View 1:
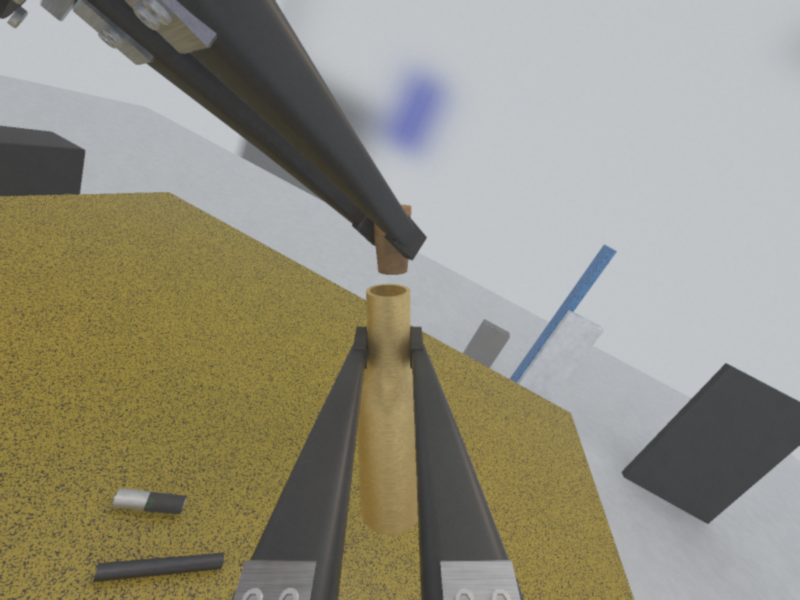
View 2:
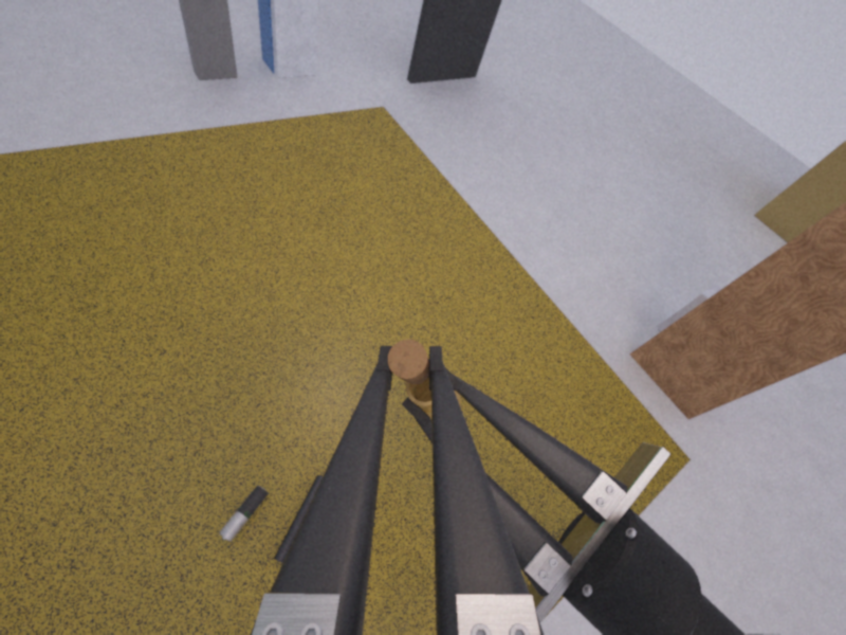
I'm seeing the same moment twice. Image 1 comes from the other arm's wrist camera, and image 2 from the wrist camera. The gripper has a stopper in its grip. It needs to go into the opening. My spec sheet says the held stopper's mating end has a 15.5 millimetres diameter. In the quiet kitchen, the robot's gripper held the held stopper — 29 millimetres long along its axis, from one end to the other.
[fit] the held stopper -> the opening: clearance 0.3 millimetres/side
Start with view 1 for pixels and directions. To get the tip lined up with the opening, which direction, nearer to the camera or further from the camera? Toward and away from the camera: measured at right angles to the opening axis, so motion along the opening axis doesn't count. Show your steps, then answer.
Tip at (392, 271), opening at (388, 290)
Gap along the axis ≈ 6.8 mm
Pushed straight in, it lands at (392, 285)
Its miss has a component of 4.9 px further from the camera
Scale that way ≈ 0.7 px/mm
Offset = 4.9 / 0.7 = 7.0 mm
=> nearer
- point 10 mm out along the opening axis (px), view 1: (388, 268)
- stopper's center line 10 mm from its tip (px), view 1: (392, 249)
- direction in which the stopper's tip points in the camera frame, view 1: [0.00, 0.94, 0.34]
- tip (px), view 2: (415, 370)
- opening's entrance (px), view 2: (425, 385)
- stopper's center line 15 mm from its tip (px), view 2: (411, 364)
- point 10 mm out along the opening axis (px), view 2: (423, 382)
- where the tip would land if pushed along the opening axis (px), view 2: (417, 372)
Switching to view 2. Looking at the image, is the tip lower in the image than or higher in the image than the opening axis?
higher
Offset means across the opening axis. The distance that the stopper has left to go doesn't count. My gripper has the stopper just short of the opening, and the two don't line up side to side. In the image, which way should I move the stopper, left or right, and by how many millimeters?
Right, 3.9 mm
